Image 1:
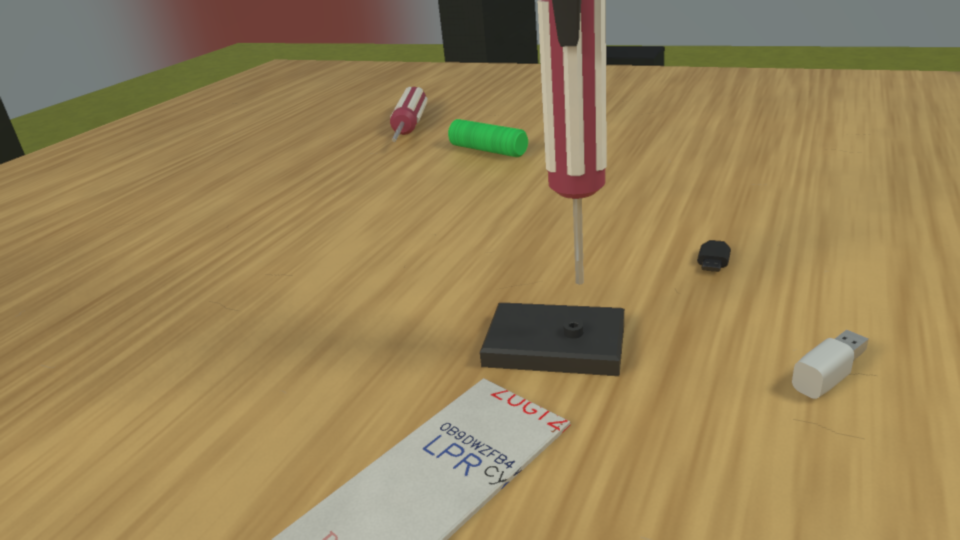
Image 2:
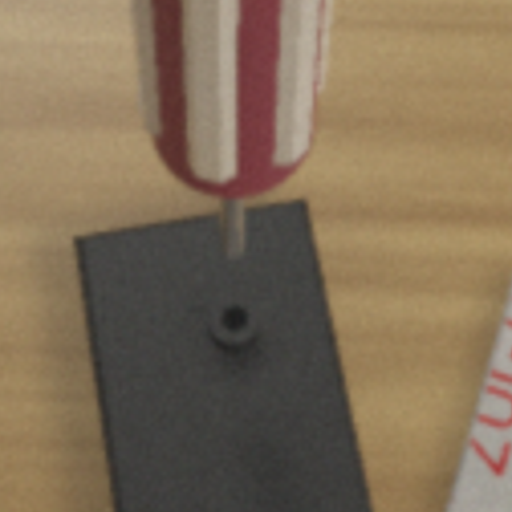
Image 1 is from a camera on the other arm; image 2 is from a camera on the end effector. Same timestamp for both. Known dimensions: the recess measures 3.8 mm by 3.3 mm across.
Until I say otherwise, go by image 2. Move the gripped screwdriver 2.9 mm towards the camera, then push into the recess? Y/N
Yes. It's already straight, so go ahead.
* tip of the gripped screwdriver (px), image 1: [579, 282]
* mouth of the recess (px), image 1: [573, 324]
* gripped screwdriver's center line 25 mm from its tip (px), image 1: [577, 221]
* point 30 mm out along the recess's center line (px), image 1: [570, 255]
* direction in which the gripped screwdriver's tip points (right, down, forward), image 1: [0.09, 0.87, 0.48]
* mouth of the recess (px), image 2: [234, 318]
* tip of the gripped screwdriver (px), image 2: [232, 248]
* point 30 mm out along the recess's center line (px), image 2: [234, 237]
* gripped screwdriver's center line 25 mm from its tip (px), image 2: [232, 172]
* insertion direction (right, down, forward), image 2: [0.00, 0.52, 0.85]
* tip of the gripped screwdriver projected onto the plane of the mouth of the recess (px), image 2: [232, 298]
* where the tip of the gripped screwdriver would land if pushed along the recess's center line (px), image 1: [580, 325]
